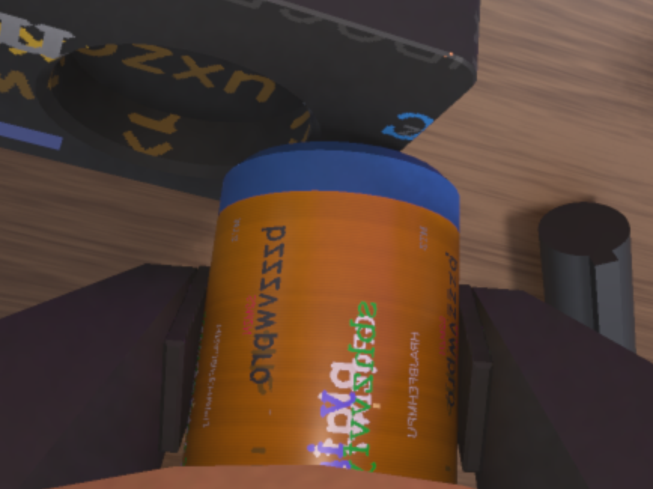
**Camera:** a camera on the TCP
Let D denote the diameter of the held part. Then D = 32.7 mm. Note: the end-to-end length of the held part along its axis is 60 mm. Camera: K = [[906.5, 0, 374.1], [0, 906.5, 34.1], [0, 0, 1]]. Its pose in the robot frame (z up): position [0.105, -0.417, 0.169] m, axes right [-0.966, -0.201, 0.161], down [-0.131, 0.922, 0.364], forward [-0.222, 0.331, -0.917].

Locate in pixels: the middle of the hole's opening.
[180, 120]

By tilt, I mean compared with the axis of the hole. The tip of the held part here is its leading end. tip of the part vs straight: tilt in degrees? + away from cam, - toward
-3°

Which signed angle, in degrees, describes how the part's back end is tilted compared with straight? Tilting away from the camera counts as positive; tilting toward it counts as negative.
+3°

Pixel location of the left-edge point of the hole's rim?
[47, 97]

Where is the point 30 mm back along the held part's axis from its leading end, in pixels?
[324, 412]

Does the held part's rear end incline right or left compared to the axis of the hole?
right

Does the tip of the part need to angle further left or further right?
Further right

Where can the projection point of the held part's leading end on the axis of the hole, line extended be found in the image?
[177, 134]

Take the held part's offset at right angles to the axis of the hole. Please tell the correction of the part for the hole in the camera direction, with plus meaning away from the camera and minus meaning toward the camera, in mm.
-6.5 mm

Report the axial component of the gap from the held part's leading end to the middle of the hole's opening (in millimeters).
2.1 mm

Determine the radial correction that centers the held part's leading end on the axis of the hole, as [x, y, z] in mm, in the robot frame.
[23.4, -5.1, 0.9]

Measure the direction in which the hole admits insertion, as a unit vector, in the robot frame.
[-0.11, -0.62, -0.78]

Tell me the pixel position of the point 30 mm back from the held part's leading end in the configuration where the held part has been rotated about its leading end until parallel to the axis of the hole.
[313, 409]

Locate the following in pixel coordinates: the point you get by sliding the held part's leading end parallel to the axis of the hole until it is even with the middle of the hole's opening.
[344, 168]

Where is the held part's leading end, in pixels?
[342, 181]

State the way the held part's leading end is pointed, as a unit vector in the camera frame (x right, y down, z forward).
[0.06, -0.87, 0.49]

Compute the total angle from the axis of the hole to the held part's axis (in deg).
4°
